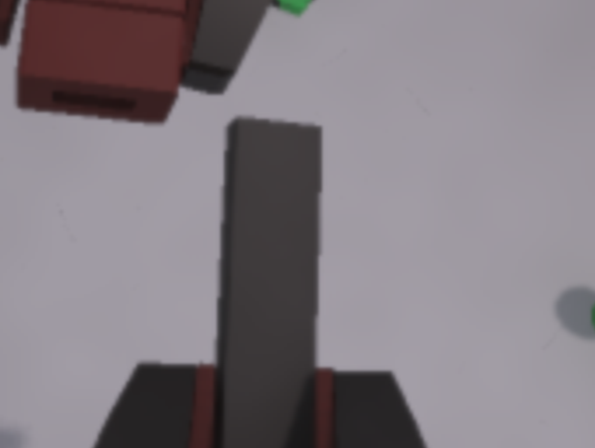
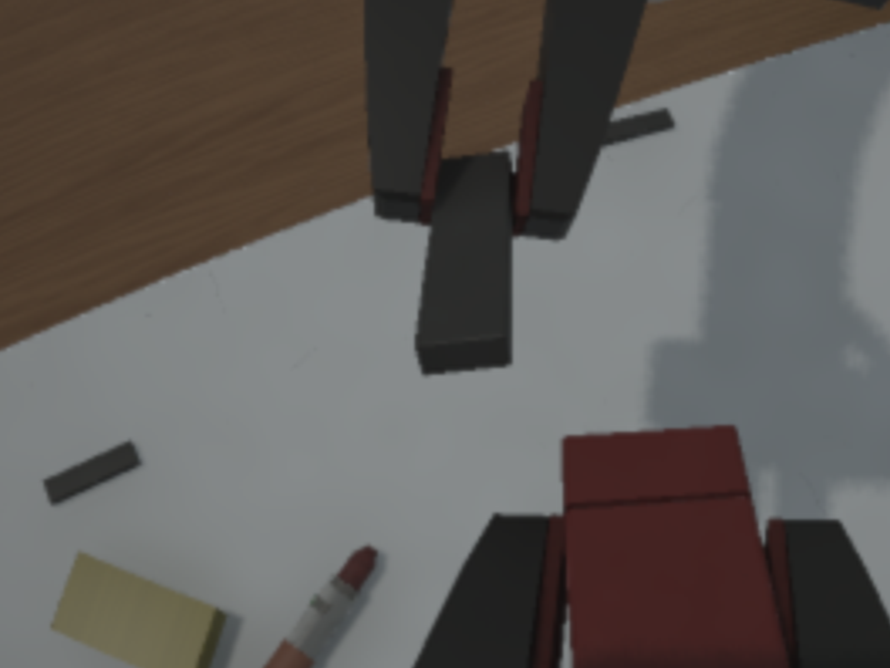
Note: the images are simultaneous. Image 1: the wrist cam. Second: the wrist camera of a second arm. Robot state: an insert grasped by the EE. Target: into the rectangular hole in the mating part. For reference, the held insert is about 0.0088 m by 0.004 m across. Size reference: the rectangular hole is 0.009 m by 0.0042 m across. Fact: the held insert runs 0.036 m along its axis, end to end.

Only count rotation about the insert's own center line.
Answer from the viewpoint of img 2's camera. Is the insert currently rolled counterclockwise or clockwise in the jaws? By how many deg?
16° counterclockwise
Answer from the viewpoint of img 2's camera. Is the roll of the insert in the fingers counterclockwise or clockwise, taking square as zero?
counterclockwise
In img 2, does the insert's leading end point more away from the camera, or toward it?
toward
